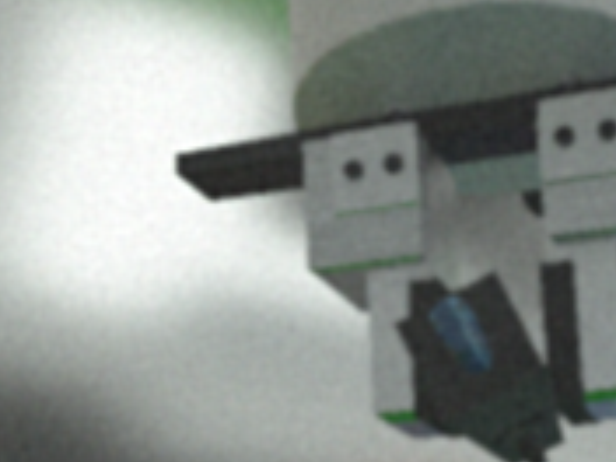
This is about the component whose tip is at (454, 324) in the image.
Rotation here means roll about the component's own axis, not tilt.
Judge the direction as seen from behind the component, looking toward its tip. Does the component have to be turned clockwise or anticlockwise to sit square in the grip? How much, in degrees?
Anticlockwise, 22.9 degrees
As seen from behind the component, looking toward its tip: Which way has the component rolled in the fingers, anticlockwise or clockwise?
Clockwise
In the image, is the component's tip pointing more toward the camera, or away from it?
Toward
